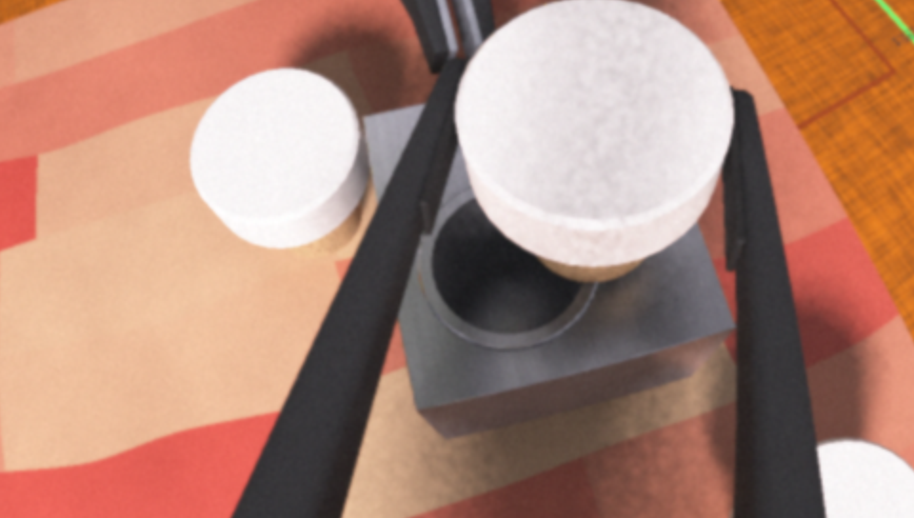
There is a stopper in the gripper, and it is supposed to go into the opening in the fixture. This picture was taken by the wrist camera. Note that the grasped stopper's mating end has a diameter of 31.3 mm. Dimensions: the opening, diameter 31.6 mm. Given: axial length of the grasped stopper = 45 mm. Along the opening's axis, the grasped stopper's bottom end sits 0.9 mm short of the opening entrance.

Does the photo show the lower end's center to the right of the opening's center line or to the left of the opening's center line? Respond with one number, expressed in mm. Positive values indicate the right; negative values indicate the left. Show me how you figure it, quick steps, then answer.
Lower end at [591, 219], opening at [508, 259]
Gap along the axis ≈ 0.9 mm
Pushed straight in, it lands at [591, 221]
Its miss has a component of 81.7 px to the right
Scale that way ≈ 4.89 px/mm
Offset = 81.7 / 4.89 = 16.7 mm
Answer: 16.7
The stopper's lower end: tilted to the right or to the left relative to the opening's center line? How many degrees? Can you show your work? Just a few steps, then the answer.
Lower end at [591, 219]
30 mm back along its center line: [593, 145]
If it were straight, that would be at [602, 150]
The difference has a component of 8.2 px to the left
At about 5.82 px/mm, that's 8.2 / 5.82 = 1.4 mm
Its tail end leans asin(1.4 / 30) = 3° that way, so its lower end points to the right
Answer: Right, 3°
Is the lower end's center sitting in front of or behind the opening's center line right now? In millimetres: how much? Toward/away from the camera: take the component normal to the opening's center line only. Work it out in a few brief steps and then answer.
Lower end at [591, 219], opening at [508, 259]
Gap along the axis ≈ 0.9 mm
Pushed straight in, it lands at [591, 221]
Its miss has a component of 40.2 px away from the viewer
Scale that way ≈ 4.52 px/mm
Offset = 40.2 / 4.52 = 8.9 mm
Answer: Behind, 8.9 mm
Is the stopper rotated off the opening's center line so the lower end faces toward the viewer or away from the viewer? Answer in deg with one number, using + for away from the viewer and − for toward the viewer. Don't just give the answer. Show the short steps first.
Lower end at [591, 219]
30 mm back along its center line: [593, 145]
If it were straight, that would be at [602, 150]
The difference has a component of 4.8 px away from the viewer
At about 5.12 px/mm, that's 4.8 / 5.12 = 0.9 mm
Its tail end leans asin(0.9 / 30) = 2° that way, so its lower end points toward the viewer
Answer: -2
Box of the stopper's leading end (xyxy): [525, 162, 658, 281]
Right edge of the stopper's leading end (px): [657, 219]
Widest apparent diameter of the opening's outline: 155 px
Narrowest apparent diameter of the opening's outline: 143 px
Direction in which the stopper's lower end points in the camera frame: [0.08, 0.58, 0.81]
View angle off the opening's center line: 20°
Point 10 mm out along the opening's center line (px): [506, 241]
